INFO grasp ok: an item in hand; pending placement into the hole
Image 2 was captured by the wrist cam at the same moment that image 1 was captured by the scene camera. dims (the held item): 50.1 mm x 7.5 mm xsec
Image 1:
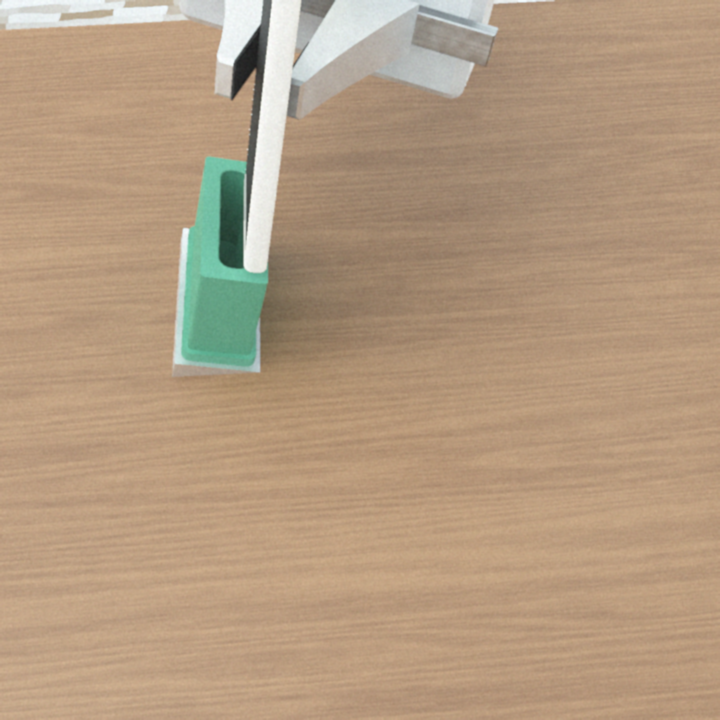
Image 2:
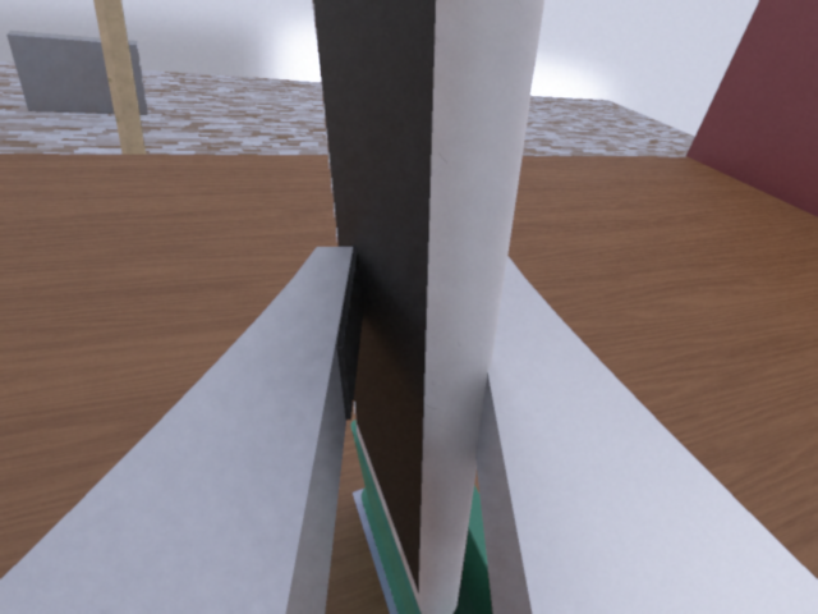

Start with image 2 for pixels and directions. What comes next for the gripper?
Tilt the item's rear end 4° to the left, pivoting on its tip. Shift the item 7.7 mm to the right and 2.6 mm nearer to the camera. Then slide it straight in.

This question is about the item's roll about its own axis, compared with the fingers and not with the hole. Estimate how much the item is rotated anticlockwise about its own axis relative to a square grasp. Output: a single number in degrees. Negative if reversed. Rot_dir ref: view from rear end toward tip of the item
21

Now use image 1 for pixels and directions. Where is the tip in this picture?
(254,223)

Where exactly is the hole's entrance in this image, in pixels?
(235,216)

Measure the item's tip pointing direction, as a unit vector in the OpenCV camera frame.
[-0.16, 0.68, 0.72]

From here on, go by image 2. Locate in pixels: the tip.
(399,503)

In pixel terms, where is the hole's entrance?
(435,513)

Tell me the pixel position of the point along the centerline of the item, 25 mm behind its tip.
(398,435)

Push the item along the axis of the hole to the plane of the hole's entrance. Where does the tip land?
(400,507)

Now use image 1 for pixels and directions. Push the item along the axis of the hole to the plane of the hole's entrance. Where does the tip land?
(254,227)
